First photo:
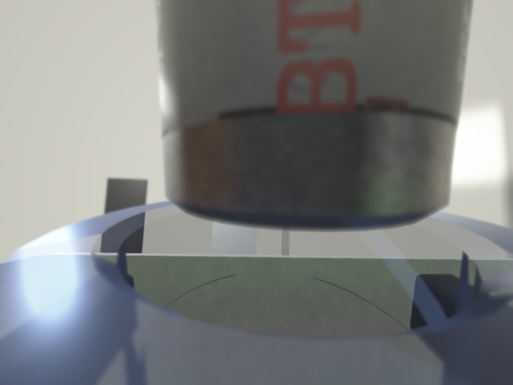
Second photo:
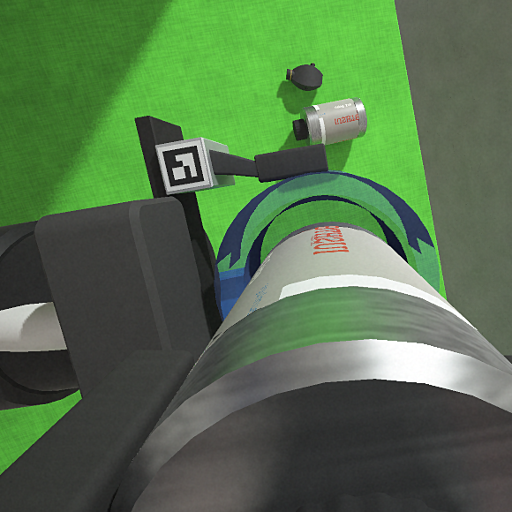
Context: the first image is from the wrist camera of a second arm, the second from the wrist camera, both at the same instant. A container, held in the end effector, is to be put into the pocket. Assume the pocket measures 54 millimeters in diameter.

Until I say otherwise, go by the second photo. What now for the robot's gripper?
It's lined up and straight, so push it straight in.
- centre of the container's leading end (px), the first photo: (288, 199)
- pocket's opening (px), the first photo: (278, 213)
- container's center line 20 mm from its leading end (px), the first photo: (291, 99)
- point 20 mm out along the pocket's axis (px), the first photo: (279, 113)
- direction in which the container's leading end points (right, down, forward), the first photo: [0.00, 0.99, 0.11]
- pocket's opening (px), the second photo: (326, 285)
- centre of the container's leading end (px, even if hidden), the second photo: (331, 295)
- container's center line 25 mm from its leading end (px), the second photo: (335, 337)
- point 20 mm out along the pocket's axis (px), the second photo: (329, 313)
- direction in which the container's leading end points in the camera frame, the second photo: [0.00, -0.14, 0.99]
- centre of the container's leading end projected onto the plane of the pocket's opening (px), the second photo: (330, 291)
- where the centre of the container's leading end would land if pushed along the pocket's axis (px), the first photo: (288, 212)

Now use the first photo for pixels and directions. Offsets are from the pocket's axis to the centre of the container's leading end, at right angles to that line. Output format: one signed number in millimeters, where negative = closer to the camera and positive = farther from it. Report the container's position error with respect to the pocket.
1.2

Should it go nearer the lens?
Yes
